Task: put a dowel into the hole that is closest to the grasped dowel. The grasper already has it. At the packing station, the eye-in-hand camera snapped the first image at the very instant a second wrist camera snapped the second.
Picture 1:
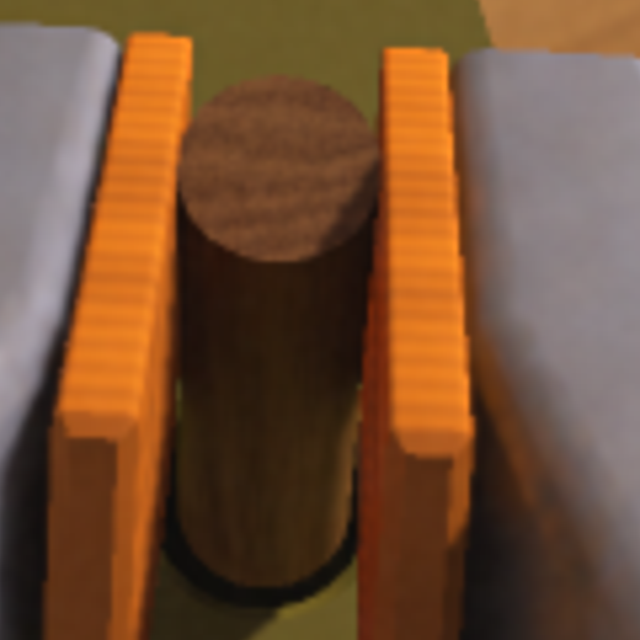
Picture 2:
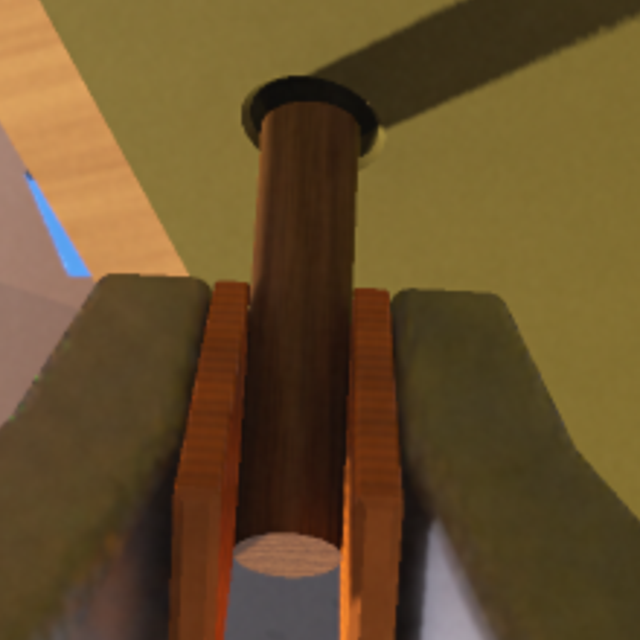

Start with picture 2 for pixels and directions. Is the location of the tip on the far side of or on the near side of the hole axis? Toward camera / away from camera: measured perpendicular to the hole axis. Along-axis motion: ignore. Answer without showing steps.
Near side
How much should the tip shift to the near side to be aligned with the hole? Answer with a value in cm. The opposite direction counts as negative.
-0.1
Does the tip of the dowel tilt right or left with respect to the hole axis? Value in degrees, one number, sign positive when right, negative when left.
-10
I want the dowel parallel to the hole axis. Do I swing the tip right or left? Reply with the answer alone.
Right
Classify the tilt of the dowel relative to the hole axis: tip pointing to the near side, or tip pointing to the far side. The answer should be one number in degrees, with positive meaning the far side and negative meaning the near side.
-6
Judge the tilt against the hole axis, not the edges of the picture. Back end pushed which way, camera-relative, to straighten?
Toward the camera.
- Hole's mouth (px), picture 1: (261, 494)
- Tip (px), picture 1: (264, 506)
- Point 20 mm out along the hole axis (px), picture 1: (365, 361)
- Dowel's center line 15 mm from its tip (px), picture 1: (271, 351)
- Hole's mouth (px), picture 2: (312, 127)
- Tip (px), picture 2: (310, 129)
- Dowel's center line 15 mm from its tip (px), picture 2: (299, 333)
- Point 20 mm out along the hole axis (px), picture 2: (244, 373)
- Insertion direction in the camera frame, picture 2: [0.20, -0.78, 0.59]
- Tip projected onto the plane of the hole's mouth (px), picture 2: (313, 120)
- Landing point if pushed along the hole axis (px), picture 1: (260, 511)
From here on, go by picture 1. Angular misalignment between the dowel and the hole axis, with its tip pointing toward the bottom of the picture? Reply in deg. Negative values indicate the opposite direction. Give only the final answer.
+8
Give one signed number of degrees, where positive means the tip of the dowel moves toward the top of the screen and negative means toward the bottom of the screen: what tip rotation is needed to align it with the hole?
8
